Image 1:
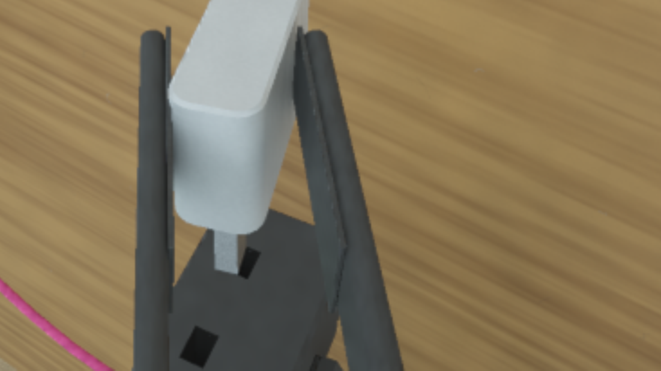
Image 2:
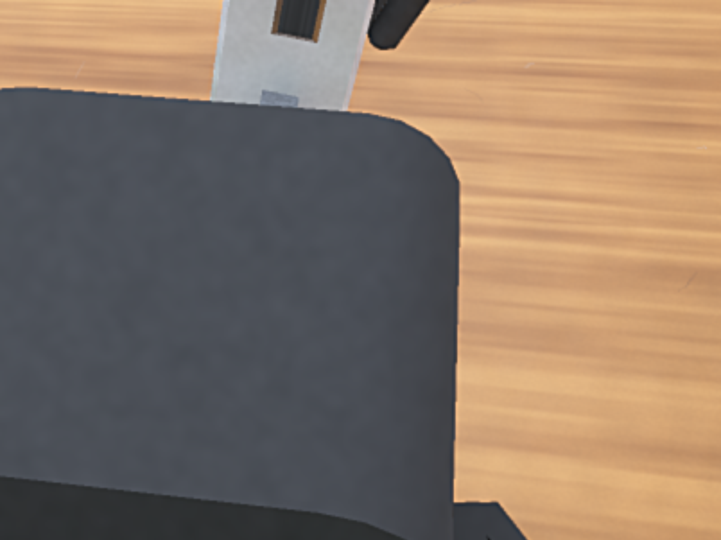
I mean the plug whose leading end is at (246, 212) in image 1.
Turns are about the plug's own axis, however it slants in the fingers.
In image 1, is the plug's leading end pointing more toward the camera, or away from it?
Away
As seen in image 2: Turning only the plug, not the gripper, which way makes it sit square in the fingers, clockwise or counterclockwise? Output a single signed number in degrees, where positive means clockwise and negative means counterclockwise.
19
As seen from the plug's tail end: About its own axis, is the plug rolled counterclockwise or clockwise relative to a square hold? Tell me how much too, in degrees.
Clockwise, 19°
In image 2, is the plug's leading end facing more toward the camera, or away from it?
Toward
